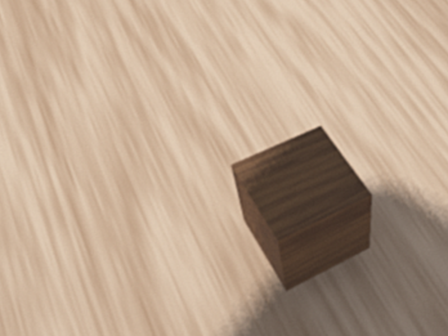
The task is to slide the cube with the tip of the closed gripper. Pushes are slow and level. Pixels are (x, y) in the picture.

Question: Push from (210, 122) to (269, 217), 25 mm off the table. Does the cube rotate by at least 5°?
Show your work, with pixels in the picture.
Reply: In the picture, it goes mostly down.
The center of mass is at (303, 208). Projected to the push's height, it's at (303, 203).
The push's line passes left of the center of mass.
Pushing down, left of the center of mass, turns it counterclockwise.
Answer: Yes
